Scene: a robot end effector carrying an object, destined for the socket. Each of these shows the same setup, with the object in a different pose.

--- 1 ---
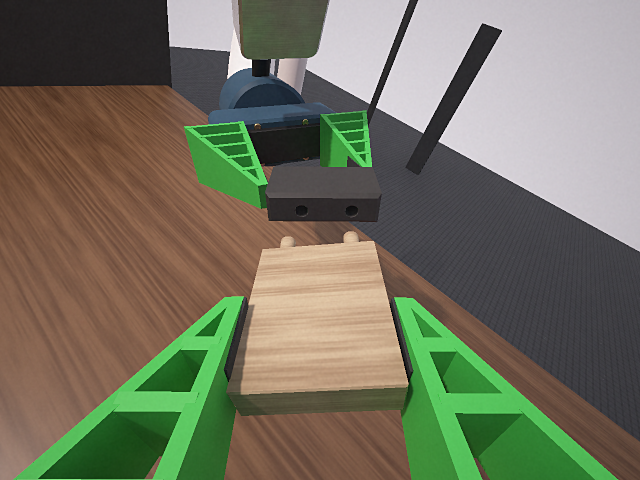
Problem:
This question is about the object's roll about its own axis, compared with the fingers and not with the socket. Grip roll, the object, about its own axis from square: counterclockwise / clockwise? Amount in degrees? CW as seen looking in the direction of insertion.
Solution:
6 deg counterclockwise
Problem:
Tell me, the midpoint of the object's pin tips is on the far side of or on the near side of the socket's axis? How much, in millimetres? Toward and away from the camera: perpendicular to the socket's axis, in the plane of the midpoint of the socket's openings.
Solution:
6 mm to the near side
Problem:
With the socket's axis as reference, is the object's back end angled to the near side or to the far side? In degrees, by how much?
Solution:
0 deg
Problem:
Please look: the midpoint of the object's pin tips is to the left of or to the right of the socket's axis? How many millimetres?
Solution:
3 mm left
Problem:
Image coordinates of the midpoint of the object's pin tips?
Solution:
(319, 238)

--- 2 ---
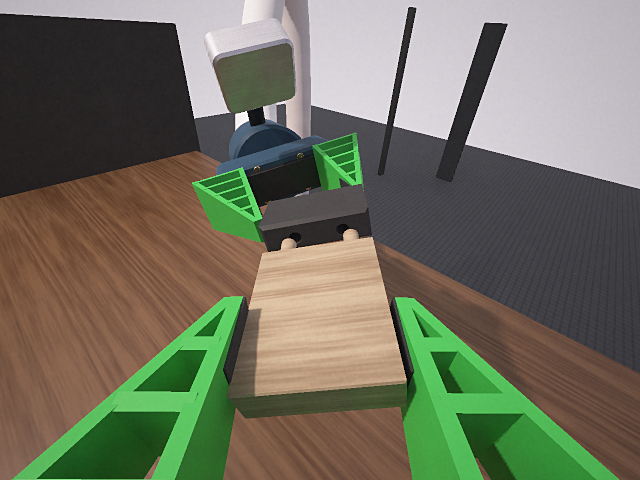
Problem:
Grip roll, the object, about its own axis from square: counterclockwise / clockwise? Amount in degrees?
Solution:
11 deg counterclockwise
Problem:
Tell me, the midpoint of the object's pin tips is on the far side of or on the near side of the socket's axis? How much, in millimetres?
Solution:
14 mm to the near side
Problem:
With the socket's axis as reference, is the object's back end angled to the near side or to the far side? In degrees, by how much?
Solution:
6 deg to the far side
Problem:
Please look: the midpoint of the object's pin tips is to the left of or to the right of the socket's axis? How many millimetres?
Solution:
0 mm
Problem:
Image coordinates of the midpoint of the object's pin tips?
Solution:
(319, 238)

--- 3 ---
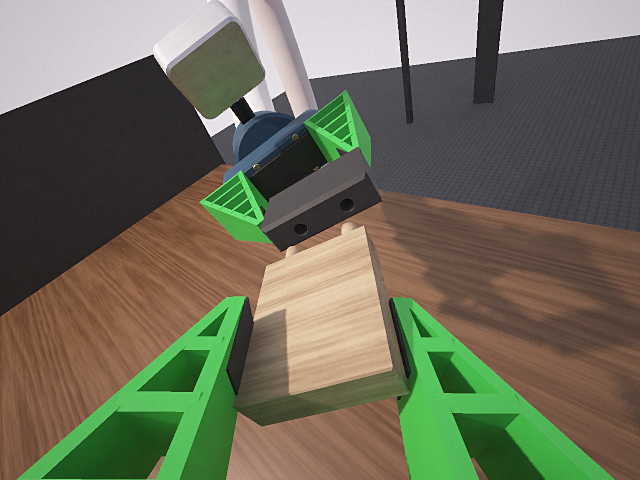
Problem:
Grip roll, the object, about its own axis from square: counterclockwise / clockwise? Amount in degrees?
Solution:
28 deg counterclockwise
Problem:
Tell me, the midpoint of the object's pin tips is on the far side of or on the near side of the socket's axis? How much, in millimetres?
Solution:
2 mm to the near side
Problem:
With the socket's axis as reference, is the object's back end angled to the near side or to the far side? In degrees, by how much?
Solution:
0 deg
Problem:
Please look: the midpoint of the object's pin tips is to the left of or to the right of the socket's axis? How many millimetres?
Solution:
1 mm left
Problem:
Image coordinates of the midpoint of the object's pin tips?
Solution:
(320, 239)

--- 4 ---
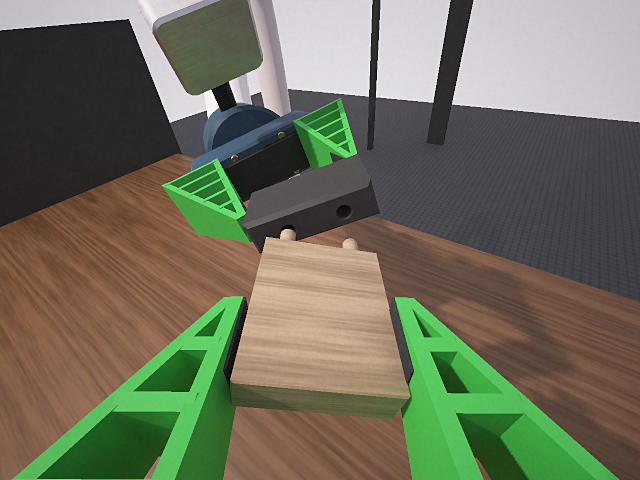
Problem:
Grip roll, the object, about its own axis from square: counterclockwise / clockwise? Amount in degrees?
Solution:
10 deg clockwise
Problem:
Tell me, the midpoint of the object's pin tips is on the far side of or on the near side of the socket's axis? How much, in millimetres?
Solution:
2 mm to the far side
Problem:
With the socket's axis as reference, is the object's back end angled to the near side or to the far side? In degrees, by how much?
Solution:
2 deg to the far side
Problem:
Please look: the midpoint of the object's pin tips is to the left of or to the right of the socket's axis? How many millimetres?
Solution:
1 mm right
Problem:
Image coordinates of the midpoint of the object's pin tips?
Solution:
(319, 238)
